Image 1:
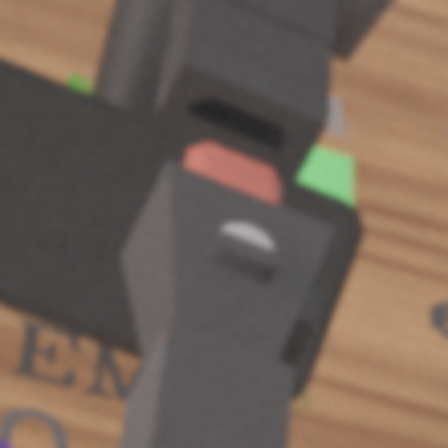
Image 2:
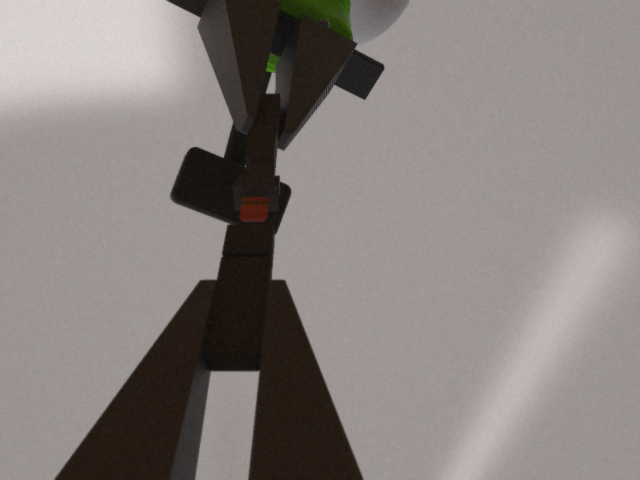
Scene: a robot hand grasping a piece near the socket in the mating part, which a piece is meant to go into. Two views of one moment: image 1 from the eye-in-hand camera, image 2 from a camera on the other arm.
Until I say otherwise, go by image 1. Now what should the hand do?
It's lined up and straight, so guide it straight in.
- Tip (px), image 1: (237, 162)
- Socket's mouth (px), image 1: (241, 122)
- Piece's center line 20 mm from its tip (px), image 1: (216, 331)
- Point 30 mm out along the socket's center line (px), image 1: (209, 375)
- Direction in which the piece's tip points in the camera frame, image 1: [-0.01, -0.65, 0.76]
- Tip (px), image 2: (253, 220)
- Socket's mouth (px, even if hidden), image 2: (251, 233)
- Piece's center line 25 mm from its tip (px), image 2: (260, 169)
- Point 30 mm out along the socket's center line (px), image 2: (259, 169)
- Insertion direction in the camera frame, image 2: [0.00, 0.64, -0.77]
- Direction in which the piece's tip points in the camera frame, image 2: [0.00, 0.64, -0.77]
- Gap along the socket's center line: 0.57 cm
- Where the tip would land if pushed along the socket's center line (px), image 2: (251, 234)
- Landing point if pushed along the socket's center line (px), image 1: (242, 120)
